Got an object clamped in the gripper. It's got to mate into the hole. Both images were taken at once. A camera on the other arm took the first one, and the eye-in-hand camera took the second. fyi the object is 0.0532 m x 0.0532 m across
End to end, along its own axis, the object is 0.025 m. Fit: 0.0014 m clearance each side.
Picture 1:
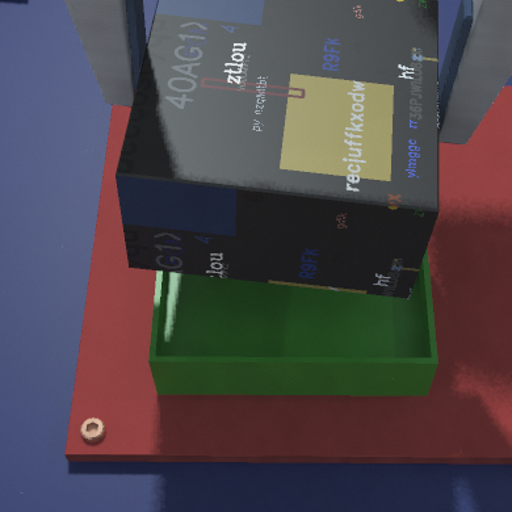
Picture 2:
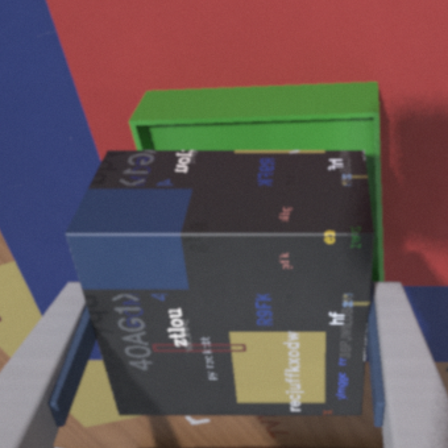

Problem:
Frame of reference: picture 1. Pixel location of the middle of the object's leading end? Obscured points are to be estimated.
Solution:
(281, 178)

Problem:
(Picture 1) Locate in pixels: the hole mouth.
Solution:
(293, 246)

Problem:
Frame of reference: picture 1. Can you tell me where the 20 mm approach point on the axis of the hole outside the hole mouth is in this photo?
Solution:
(294, 183)

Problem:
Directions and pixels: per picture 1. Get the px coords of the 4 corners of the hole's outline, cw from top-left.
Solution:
(173, 149), (413, 150), (431, 357), (155, 356)

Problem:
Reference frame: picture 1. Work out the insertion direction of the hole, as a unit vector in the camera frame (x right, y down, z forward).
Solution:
[0.00, 0.47, 0.88]

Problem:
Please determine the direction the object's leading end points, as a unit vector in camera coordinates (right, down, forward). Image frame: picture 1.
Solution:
[-0.07, 0.48, 0.88]

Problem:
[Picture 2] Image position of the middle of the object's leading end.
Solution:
(244, 244)

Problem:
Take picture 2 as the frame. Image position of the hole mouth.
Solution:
(267, 212)

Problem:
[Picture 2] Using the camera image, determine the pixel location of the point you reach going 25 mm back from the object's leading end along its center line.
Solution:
(231, 334)

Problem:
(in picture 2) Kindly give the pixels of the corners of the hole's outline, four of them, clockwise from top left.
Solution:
(135, 125), (373, 117), (379, 287), (182, 288)

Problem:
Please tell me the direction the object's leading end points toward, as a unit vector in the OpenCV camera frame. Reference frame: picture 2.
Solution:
[0.00, -0.53, 0.85]

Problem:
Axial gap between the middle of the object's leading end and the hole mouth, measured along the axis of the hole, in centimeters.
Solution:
1.6 cm

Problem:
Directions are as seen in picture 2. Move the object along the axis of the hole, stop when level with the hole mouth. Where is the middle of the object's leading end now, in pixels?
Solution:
(254, 198)

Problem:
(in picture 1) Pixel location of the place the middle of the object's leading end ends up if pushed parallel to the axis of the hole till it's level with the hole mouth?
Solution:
(281, 228)

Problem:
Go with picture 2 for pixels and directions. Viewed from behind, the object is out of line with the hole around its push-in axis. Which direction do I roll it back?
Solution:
Counterclockwise

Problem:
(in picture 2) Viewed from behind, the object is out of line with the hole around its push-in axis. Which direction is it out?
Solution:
Clockwise

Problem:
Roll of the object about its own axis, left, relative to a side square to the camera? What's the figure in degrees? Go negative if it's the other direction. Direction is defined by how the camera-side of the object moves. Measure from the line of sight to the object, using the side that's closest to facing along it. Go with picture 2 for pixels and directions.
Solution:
10

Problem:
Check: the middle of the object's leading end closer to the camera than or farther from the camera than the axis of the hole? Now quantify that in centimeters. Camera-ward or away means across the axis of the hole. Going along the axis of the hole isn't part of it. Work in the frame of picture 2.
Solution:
closer, 0.4 cm

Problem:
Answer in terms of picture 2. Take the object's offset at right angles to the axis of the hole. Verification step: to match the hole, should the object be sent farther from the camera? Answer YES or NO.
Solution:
YES

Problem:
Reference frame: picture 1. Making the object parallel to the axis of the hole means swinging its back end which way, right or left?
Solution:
left
